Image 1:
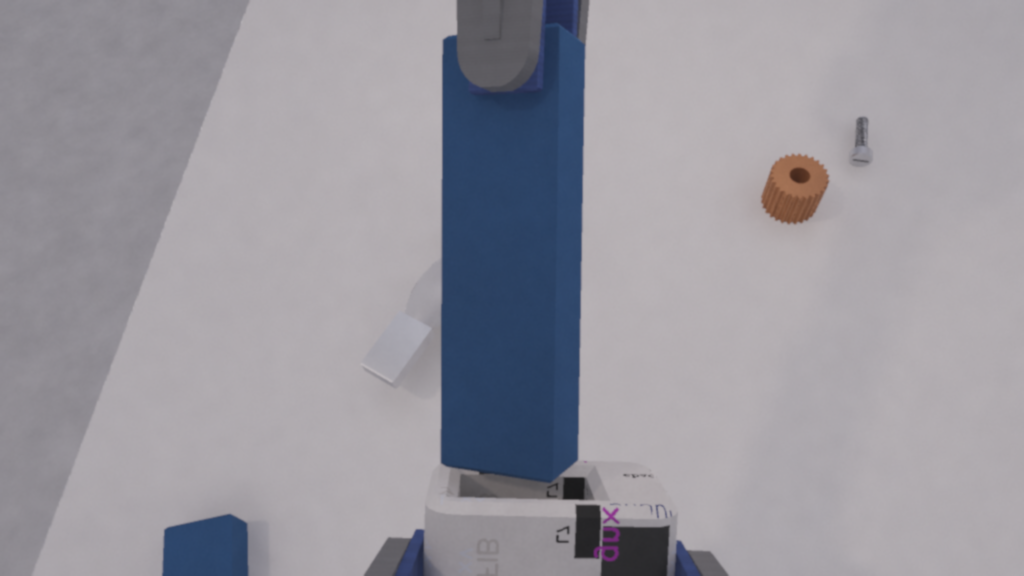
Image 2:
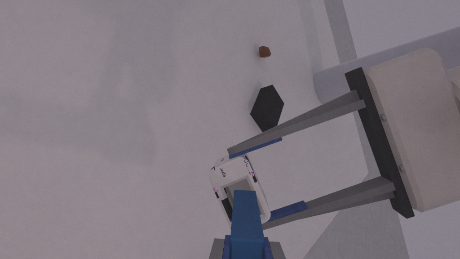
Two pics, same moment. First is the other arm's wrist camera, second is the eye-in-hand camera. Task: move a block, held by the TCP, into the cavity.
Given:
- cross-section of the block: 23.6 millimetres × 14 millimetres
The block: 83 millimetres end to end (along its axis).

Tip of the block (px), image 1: (510, 465)
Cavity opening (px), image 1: (525, 479)
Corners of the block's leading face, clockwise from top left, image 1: (446, 466), (475, 450), (572, 465), (550, 483)
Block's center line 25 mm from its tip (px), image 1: (511, 340)
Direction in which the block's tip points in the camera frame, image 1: [-0.01, 1.00, 0.07]
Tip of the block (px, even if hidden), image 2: (243, 207)
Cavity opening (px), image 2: (242, 201)
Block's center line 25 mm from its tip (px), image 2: (244, 220)
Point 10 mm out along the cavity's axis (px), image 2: (242, 205)
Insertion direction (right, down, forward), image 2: [0.03, -0.03, 1.00]
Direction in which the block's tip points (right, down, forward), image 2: [0.03, -0.06, 1.00]
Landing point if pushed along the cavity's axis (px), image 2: (243, 206)
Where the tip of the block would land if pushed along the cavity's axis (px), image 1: (509, 478)
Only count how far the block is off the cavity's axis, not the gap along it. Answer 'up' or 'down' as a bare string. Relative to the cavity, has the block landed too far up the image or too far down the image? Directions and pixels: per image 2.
down
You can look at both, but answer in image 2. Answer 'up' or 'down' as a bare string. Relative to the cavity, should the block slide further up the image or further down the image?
up
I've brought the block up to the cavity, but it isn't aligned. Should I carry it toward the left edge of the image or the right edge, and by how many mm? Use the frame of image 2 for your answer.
The left edge, 1 mm
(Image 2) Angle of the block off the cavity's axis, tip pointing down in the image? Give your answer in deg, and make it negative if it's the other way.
-1.5
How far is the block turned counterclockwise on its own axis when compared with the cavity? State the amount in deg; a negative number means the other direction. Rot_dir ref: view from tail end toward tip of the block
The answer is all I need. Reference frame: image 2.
-26.1
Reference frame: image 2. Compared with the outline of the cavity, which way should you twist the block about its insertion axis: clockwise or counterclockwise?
Twist it counterclockwise.
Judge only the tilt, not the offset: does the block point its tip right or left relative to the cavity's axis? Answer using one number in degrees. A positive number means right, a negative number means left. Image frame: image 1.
1.4
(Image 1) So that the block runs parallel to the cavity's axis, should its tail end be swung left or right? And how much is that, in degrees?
1.4° right
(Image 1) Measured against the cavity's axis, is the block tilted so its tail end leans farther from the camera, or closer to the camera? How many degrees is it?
0.4° farther
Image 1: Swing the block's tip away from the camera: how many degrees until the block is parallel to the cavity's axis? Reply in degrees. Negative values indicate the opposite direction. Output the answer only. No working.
0.4
